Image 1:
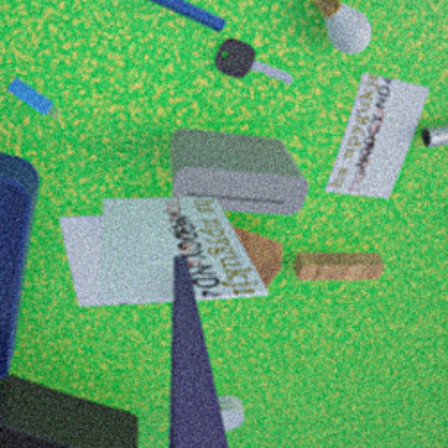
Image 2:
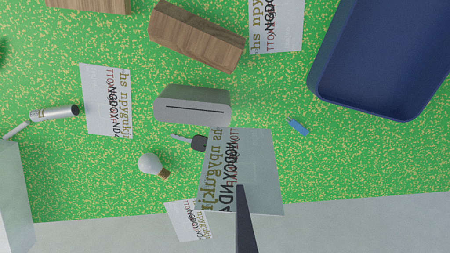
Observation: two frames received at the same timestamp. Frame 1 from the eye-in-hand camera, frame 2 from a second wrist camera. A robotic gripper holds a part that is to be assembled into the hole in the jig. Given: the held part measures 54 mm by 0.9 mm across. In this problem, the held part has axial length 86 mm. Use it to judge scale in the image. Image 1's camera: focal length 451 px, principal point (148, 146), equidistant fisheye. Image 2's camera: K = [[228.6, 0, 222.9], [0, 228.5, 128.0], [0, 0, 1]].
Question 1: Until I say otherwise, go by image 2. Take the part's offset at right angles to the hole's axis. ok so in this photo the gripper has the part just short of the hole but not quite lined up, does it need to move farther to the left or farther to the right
farther to the left

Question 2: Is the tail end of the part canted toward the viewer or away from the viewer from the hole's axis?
Away

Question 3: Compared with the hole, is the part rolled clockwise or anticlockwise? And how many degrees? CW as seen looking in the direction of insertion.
6° anticlockwise

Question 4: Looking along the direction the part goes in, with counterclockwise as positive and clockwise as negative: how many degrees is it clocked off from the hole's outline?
6°

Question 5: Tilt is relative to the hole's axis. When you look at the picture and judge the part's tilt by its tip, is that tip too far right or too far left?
The tip is too far right.

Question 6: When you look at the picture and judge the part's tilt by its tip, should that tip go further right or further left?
The tip should go further left.

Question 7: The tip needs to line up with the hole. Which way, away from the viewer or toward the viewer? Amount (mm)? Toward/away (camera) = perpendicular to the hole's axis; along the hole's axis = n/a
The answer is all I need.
8.2 mm toward

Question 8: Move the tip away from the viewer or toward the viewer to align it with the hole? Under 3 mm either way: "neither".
Toward
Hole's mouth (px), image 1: (236, 198)
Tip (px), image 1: (159, 198)
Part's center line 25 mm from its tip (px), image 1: (165, 220)
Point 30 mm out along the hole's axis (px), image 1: (247, 231)
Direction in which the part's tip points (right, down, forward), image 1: [-0.07, -0.26, 0.96]
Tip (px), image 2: (240, 127)
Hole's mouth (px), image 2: (195, 109)
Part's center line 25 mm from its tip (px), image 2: (240, 146)
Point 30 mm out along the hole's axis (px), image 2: (190, 122)
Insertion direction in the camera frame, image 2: [0.00, -0.44, 0.90]
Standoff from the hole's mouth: 16.9 mm
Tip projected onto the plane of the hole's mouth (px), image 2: (239, 120)
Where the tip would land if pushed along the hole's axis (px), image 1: (159, 181)

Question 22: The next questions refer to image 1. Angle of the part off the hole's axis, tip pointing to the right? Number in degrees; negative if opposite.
-6

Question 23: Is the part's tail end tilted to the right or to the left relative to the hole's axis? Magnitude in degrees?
6° right
